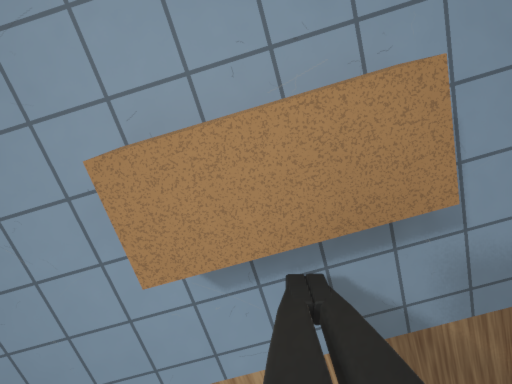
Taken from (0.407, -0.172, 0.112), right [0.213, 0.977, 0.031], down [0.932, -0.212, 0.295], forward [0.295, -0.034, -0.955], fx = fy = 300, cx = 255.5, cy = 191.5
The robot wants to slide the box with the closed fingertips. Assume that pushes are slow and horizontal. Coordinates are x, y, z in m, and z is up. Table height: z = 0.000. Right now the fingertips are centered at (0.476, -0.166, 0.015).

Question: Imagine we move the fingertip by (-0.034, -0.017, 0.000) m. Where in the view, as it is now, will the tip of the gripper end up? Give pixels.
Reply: (238, 210)

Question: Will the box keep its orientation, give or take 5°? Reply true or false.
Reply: false
